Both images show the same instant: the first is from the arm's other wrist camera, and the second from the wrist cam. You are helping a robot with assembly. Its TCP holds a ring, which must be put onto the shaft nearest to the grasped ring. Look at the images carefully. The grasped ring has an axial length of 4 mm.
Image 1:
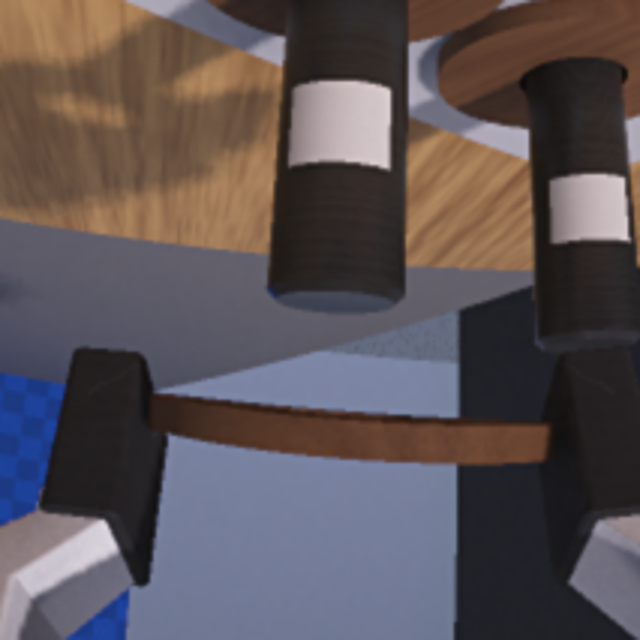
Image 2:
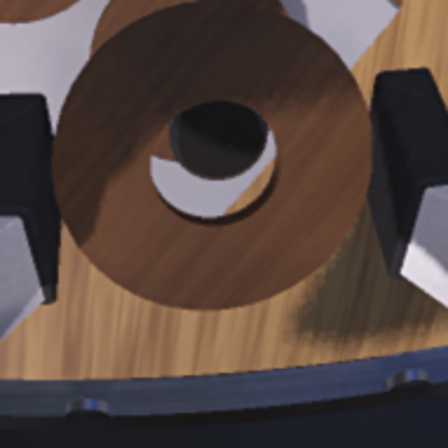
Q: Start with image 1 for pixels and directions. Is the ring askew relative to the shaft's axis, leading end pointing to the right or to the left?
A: Right
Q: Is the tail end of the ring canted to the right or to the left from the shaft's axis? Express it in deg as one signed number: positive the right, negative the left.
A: -2.4
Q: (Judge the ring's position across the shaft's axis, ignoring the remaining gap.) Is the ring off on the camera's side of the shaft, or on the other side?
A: the other side
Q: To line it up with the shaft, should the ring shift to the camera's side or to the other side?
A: the camera's side
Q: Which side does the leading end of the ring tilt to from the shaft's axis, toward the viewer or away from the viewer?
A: Toward
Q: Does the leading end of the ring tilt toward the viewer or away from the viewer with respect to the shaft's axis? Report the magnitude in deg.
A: 6.0° toward
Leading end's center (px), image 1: (352, 414)
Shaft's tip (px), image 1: (335, 303)
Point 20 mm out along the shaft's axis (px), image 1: (328, 457)
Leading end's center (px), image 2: (213, 157)
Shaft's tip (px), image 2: (220, 138)
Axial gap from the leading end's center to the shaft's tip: 14 mm
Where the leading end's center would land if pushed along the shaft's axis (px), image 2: (204, 127)
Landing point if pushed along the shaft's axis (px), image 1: (356, 307)
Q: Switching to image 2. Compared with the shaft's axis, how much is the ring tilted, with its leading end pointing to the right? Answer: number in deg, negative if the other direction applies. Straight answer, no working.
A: -3.8
